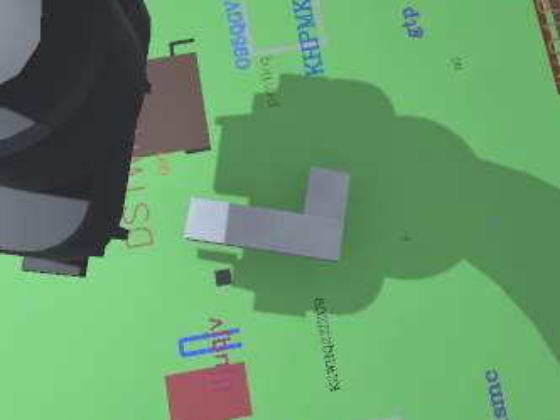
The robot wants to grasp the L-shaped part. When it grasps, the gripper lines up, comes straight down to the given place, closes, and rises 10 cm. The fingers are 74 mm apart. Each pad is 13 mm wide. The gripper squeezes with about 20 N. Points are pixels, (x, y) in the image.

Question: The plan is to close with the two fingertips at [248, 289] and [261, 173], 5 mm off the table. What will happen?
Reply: It's held firmly, and lifts cleanly.
